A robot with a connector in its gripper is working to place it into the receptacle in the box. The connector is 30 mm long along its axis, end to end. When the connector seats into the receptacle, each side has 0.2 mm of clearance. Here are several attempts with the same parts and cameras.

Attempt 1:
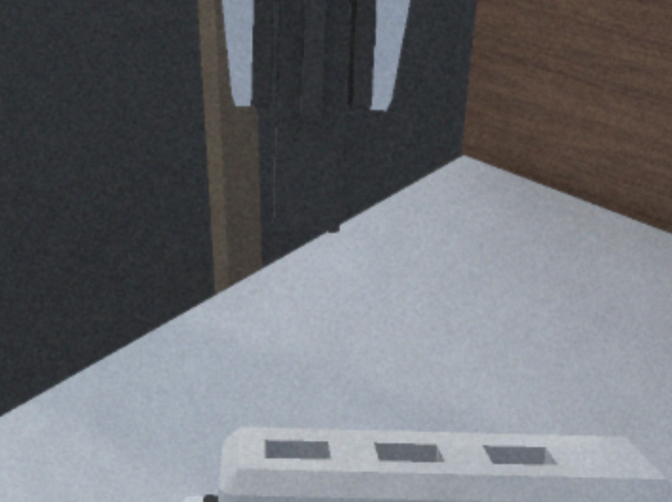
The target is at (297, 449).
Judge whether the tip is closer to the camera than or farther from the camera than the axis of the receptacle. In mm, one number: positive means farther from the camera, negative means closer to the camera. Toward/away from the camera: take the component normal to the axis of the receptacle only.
0.0

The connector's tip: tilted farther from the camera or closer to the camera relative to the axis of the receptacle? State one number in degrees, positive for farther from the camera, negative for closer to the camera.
0

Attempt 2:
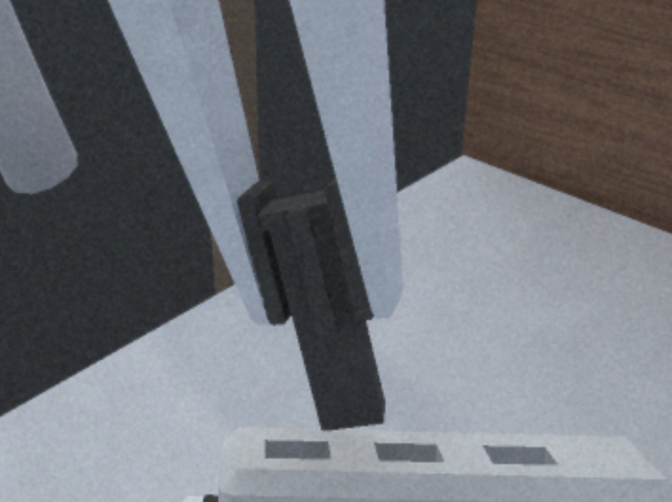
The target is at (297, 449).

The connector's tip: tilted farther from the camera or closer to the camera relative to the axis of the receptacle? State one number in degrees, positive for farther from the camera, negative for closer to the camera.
8
